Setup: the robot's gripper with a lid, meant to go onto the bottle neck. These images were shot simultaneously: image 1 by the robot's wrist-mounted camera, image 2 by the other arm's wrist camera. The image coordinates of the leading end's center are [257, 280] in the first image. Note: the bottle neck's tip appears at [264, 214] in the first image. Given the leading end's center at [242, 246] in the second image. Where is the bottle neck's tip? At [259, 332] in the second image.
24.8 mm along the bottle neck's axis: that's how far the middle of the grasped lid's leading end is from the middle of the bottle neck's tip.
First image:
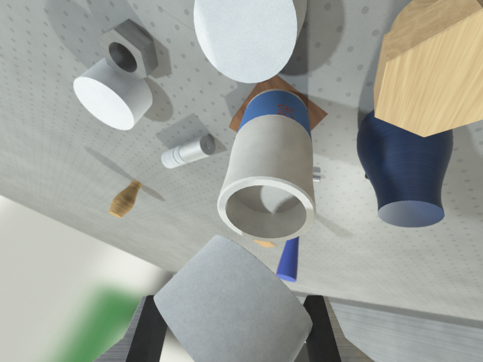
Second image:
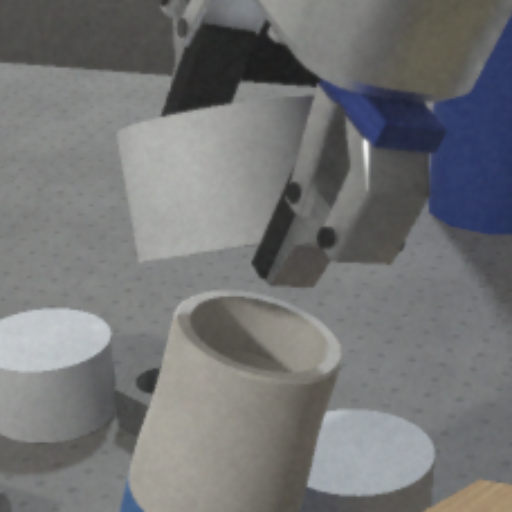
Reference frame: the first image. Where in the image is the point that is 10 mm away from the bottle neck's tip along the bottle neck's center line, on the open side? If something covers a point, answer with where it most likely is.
[262, 233]

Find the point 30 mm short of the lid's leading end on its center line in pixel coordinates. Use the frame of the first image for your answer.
[203, 348]

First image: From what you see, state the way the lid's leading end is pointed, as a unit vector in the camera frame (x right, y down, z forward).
[0.66, -0.60, 0.45]

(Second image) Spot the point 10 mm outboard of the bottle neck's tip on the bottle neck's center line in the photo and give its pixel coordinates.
[269, 298]

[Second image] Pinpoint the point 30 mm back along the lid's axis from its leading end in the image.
[222, 119]

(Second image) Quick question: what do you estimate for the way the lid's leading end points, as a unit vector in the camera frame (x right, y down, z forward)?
[0.16, 0.97, 0.18]

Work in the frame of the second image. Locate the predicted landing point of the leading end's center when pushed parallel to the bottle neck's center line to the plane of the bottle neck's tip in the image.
[219, 334]

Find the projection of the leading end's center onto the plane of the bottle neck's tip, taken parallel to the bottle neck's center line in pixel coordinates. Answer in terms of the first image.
[262, 230]

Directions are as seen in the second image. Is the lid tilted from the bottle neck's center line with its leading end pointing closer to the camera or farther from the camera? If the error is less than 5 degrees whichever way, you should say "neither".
closer

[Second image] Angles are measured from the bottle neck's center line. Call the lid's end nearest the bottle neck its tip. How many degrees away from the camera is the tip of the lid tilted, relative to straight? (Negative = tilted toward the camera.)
-23.3°

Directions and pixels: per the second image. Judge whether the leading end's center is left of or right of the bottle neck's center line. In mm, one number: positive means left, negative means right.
10.0

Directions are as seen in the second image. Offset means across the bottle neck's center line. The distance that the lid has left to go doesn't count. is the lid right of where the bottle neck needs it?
no

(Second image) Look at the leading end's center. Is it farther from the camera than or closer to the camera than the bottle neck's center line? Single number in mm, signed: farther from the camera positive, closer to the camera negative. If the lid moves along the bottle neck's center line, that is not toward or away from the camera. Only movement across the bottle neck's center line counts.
-6.6

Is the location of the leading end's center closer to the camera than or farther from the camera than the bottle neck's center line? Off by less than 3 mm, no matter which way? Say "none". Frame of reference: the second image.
closer

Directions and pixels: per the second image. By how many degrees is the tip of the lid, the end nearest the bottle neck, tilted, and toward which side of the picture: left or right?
24.5° to the right
